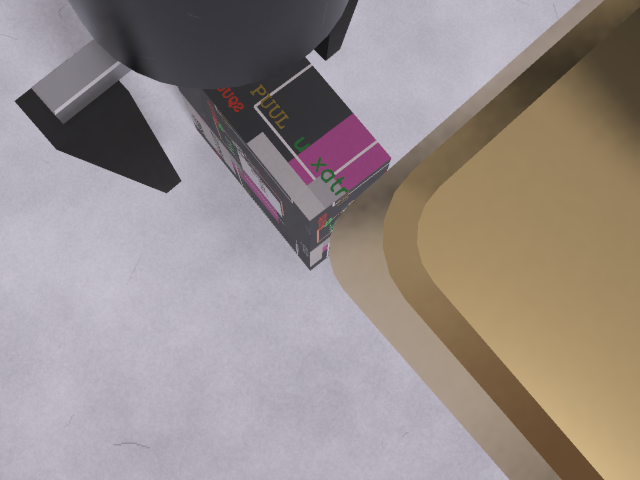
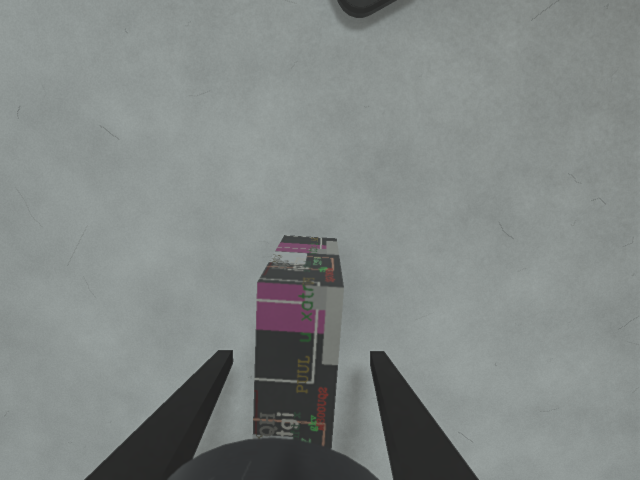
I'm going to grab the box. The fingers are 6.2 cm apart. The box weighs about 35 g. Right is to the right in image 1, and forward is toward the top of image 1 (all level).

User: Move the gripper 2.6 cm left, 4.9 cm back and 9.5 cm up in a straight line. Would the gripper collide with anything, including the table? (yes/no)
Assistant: yes
